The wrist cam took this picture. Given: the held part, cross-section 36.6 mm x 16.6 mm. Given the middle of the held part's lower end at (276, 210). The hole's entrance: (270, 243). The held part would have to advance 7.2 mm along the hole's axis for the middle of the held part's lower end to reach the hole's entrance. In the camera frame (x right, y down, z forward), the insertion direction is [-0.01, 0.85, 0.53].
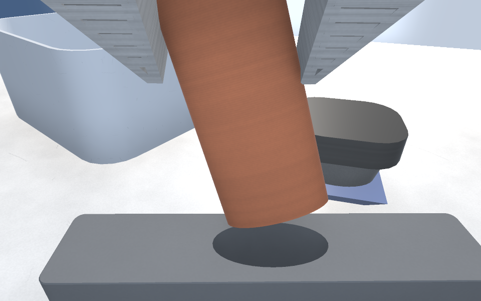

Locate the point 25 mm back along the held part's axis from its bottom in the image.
(258, 145)

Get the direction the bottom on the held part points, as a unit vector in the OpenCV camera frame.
[0.28, 0.90, 0.33]

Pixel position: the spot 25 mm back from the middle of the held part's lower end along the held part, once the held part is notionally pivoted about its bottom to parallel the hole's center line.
(283, 149)

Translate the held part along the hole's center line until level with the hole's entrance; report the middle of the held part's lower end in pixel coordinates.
(275, 224)

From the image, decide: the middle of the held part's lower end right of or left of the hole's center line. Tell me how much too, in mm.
1.1 mm right

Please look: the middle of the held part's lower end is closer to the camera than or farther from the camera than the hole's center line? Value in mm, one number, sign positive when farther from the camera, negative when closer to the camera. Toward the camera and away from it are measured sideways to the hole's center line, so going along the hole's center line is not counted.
8.9

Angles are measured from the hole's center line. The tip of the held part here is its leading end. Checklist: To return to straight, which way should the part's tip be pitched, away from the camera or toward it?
The tip should be pitched 9° away from the camera.

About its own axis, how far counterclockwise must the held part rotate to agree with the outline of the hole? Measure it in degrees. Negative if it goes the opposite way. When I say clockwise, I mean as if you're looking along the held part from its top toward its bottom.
0

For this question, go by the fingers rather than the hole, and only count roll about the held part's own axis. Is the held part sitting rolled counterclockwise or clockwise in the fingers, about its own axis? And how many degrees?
2 degrees clockwise

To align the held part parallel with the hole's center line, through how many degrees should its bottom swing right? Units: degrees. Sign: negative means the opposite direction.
-19
